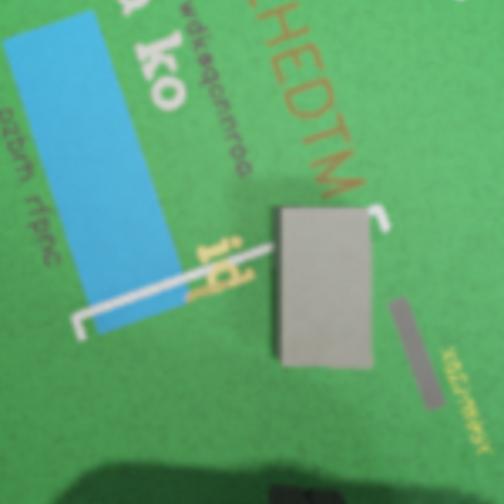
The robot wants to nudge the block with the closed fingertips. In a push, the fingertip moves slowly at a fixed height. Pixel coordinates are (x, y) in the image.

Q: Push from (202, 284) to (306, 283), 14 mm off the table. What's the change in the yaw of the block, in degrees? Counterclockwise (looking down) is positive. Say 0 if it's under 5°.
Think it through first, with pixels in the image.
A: In the image, it goes mostly right.
The center of mass is at (320, 282).
The push's line passes through the center of mass.
Pushing right, through the center of mass, slides it with almost no turn.
Answer: 0
